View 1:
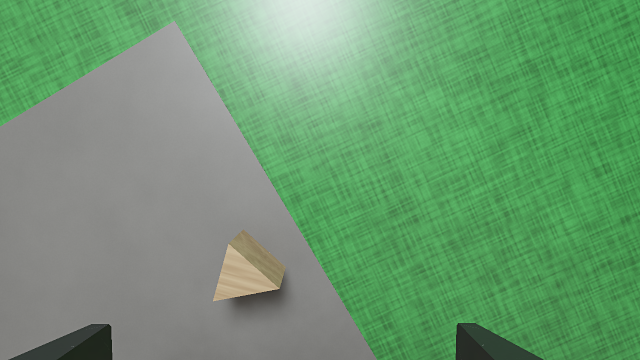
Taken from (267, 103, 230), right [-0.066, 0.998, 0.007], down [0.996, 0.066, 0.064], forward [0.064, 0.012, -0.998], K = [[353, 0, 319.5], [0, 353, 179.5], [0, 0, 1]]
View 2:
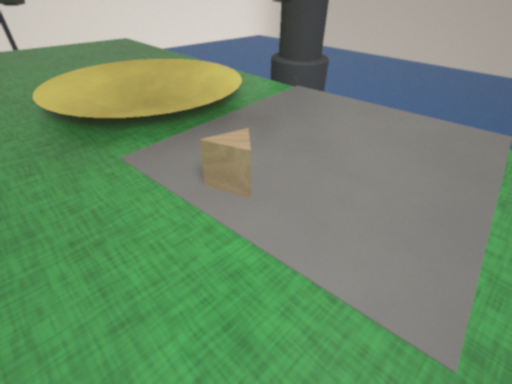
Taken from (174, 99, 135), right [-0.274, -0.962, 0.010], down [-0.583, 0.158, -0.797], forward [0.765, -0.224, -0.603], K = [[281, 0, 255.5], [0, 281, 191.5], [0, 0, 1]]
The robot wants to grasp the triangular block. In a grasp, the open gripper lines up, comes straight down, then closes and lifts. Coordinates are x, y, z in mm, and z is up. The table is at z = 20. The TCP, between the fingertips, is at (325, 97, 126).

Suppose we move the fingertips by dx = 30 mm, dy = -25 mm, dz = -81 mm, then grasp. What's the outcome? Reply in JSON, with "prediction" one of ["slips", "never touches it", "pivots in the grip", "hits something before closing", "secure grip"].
{"prediction": "never touches it"}
